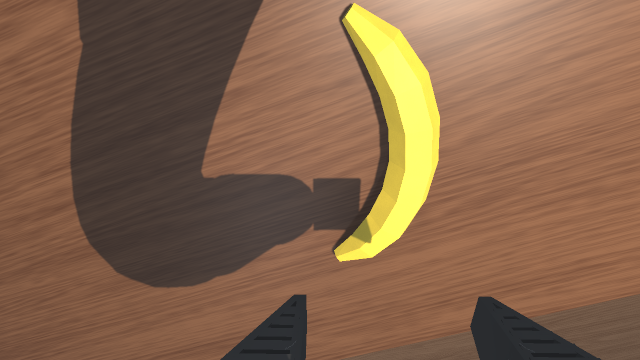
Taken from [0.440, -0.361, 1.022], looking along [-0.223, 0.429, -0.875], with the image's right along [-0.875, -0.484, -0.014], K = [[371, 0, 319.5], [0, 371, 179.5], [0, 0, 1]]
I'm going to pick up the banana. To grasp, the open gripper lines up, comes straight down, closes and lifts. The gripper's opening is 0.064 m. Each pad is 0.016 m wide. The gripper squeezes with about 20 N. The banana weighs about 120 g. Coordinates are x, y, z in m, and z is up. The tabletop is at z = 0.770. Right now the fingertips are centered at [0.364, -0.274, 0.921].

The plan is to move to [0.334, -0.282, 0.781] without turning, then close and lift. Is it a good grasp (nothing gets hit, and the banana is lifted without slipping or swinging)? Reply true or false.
true

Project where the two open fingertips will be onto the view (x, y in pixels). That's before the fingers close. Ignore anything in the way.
[356, 164] and [444, 165]
